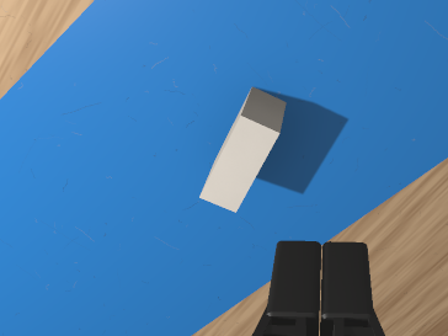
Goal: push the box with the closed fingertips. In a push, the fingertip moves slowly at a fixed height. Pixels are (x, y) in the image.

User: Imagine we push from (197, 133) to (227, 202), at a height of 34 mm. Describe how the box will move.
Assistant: It slides, and turns counterclockwise by about 30° (seen from above).
